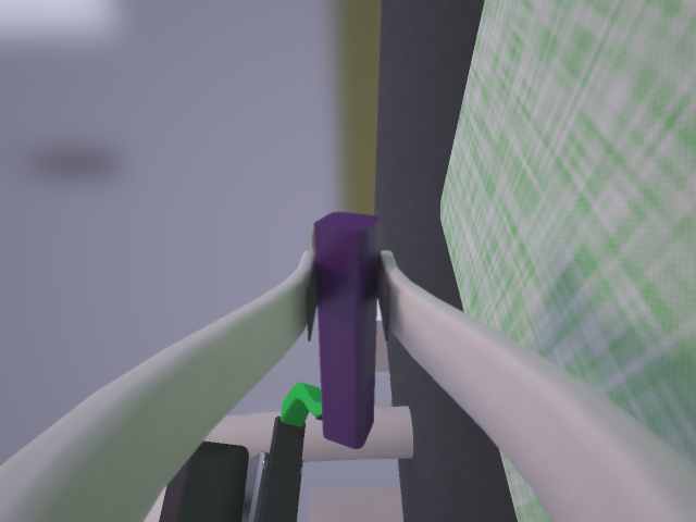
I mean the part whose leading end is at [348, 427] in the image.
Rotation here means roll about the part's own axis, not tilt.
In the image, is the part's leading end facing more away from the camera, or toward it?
Away
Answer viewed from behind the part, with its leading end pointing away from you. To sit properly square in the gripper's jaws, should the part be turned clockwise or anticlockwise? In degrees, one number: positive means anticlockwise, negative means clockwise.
22.3
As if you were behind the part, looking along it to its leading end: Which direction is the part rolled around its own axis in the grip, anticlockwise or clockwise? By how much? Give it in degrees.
Clockwise, 22.3°
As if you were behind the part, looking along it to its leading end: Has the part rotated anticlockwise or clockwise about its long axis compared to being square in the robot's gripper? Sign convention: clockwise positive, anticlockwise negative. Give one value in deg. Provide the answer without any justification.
22.3
